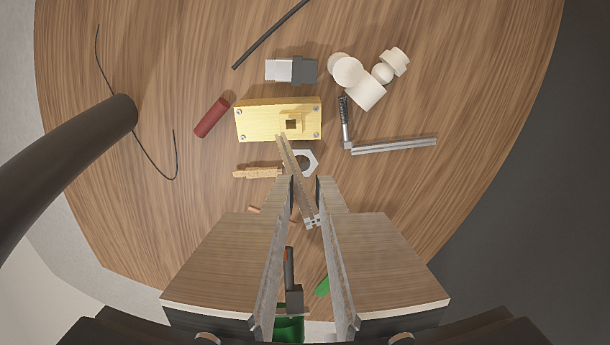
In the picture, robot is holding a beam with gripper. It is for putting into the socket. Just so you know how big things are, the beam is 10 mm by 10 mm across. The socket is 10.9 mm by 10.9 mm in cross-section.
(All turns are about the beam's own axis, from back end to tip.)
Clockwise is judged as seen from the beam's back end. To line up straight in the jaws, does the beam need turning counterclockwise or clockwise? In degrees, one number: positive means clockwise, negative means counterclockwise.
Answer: 12
